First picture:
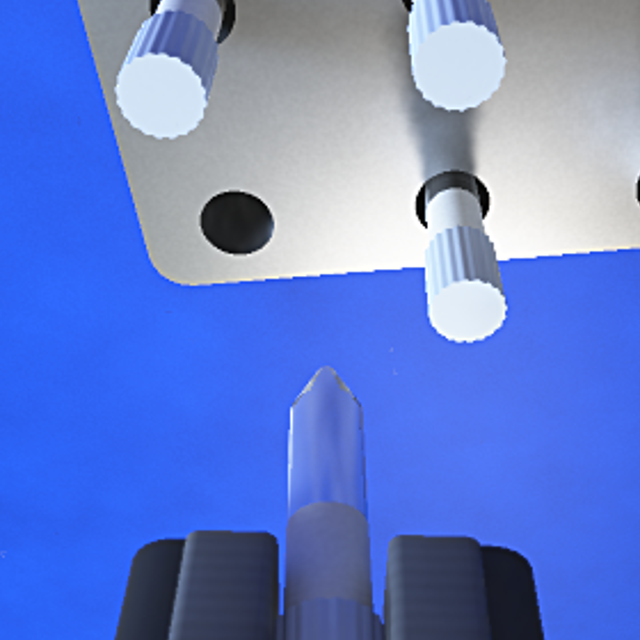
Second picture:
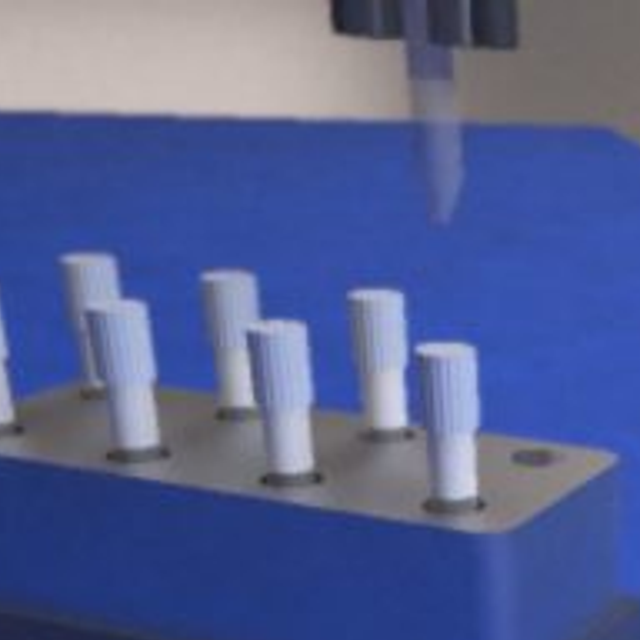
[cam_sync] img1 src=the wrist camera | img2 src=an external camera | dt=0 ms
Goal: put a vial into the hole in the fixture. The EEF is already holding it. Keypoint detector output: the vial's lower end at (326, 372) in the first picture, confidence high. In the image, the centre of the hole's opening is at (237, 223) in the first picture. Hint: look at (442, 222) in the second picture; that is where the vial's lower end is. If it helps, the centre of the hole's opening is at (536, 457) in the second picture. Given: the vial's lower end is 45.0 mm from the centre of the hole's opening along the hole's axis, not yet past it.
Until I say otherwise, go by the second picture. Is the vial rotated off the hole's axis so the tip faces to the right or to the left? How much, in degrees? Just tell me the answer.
1.4° right
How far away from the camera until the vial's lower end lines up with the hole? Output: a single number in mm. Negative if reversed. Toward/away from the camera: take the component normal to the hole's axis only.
-4
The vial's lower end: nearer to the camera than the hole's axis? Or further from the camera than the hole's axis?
further
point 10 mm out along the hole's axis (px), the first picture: (231, 257)
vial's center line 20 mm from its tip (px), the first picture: (327, 492)
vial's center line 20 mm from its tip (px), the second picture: (433, 109)
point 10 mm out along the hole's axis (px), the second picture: (534, 409)
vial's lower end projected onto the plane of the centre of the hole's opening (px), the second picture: (454, 452)
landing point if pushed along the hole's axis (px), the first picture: (333, 190)
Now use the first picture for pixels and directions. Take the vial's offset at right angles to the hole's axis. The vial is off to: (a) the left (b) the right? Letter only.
b
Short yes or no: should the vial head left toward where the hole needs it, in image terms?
Yes
